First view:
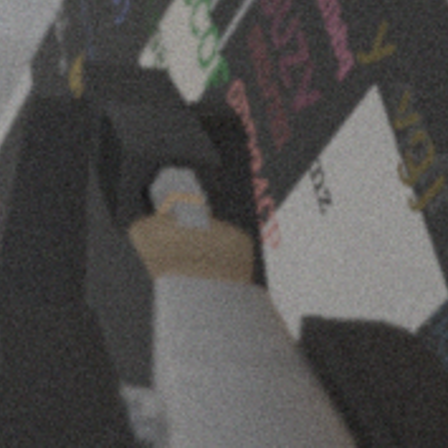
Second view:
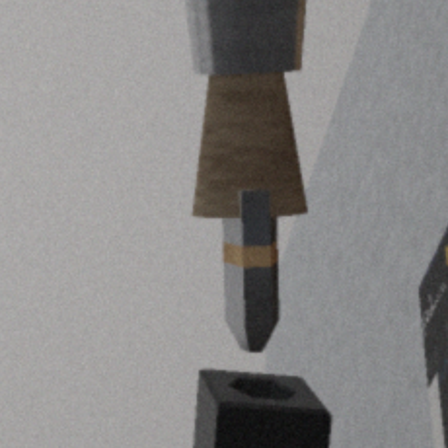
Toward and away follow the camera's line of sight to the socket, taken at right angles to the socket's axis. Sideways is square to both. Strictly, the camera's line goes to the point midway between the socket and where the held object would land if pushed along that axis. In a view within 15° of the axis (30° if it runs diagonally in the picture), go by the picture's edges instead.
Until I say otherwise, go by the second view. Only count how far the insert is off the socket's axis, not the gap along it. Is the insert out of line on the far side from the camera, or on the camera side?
On the far side from the camera, 3 mm.
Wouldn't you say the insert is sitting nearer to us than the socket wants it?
No
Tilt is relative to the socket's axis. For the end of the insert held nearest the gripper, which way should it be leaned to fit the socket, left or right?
right
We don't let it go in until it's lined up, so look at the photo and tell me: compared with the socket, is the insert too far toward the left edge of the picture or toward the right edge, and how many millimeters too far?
Toward the left edge, 1 mm
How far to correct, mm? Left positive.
-1 mm
